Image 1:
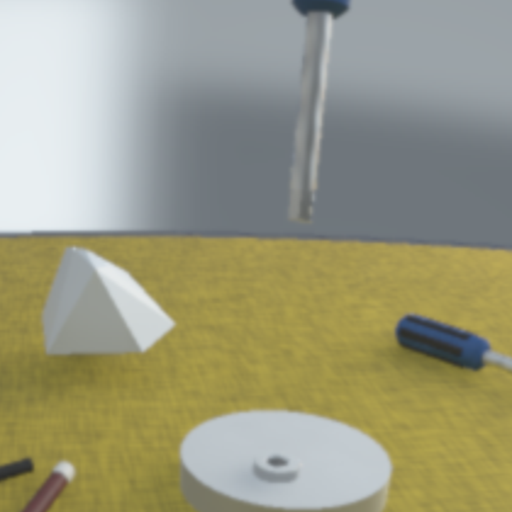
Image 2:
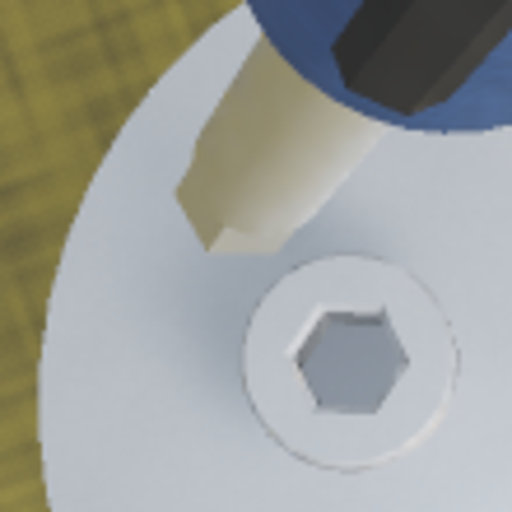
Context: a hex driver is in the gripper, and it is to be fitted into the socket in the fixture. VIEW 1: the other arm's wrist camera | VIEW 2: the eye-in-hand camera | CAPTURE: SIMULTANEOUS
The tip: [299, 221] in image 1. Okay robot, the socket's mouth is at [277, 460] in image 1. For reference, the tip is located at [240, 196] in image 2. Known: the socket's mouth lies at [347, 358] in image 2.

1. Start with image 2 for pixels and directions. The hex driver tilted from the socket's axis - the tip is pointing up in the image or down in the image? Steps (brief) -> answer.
Tip at [240, 196]
50 mm back along its center line: [370, 19]
If it were straight, that would be at [142, 45]
The difference has a component of 30.3 px up in the image
At about 21.09 px/mm, that's 30.3 / 21.09 = 1.4 mm
Its top leans asin(1.4 / 50) = 2° that way, so its tip points down in the image
Answer: down
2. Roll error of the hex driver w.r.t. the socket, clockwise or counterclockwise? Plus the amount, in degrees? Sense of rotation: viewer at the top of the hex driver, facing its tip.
3 deg counterclockwise
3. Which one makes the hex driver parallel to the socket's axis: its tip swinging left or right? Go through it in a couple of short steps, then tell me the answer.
Tip at [240, 196]
50 mm back along its center line: [370, 19]
If it were straight, that would be at [142, 45]
The difference has a component of 225.3 px right
At about 21.41 px/mm, that's 225.3 / 21.41 = 10.5 mm
Its top leans asin(10.5 / 50) = 12° that way, so its tip points left
Answer: right
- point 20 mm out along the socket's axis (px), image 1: [282, 409]
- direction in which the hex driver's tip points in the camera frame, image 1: [-0.09, 0.97, 0.23]
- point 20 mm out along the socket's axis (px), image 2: [328, 329]
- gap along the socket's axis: 85.5 mm
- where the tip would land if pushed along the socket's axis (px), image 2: [341, 351]
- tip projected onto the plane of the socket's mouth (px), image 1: [275, 461]
